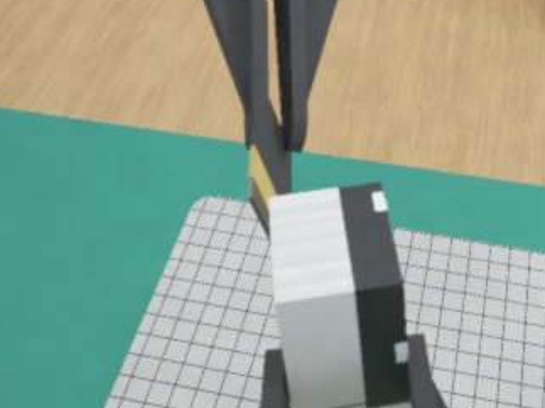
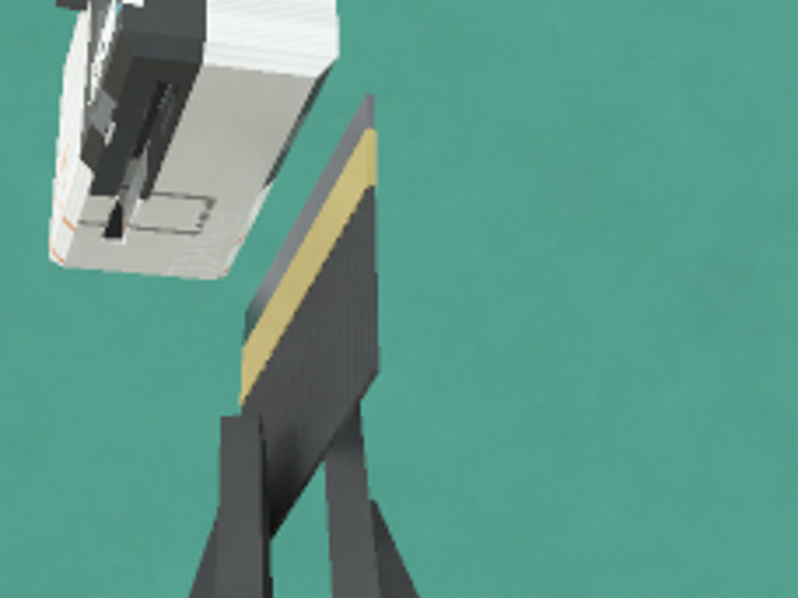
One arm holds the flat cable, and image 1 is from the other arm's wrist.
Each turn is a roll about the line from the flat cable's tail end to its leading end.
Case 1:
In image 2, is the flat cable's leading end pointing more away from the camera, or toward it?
Away
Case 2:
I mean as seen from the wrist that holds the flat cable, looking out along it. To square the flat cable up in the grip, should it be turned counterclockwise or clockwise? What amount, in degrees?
Counterclockwise, 25°
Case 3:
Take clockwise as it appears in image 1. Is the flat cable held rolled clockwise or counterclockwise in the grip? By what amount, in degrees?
Counterclockwise, 25°
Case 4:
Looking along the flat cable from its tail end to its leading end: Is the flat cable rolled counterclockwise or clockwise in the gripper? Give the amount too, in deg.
Clockwise, 25°
